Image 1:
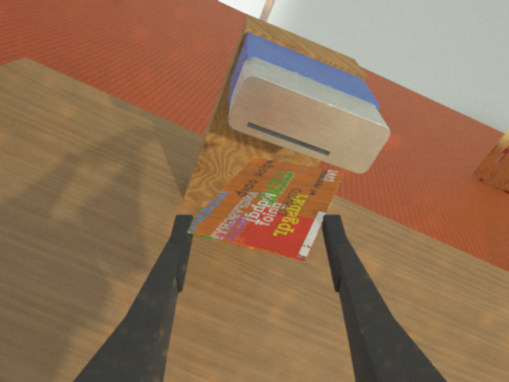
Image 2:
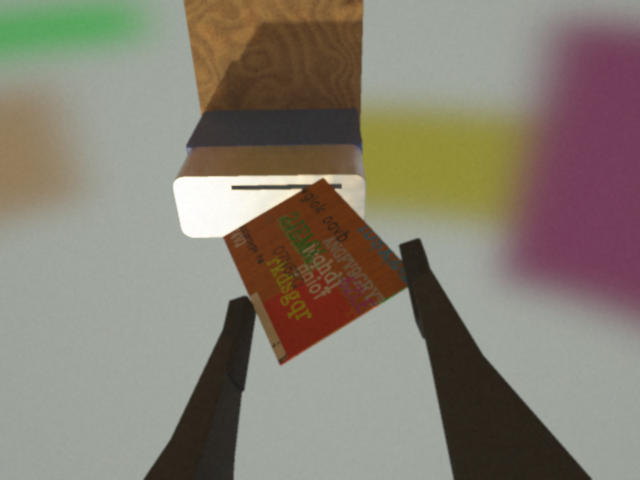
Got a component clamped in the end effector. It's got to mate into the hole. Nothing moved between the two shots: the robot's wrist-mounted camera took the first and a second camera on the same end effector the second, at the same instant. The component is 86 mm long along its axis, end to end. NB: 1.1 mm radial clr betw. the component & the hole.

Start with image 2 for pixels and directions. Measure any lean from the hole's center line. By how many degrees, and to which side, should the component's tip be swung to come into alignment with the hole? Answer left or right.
21 degrees, right
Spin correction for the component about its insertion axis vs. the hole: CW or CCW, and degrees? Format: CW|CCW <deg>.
CW 22
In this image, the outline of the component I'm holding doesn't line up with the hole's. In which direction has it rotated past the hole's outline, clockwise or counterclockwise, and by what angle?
Counterclockwise, 22°.
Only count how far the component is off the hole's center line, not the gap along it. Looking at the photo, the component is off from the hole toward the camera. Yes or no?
Yes
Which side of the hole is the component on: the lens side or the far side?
the lens side
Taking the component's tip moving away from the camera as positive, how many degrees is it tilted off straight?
6°
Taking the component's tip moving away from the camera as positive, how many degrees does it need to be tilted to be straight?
-6°
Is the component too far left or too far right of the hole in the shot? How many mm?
Left, 4.8 mm
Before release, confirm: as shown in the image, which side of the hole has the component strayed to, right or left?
Left
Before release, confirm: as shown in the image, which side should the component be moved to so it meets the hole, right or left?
Right
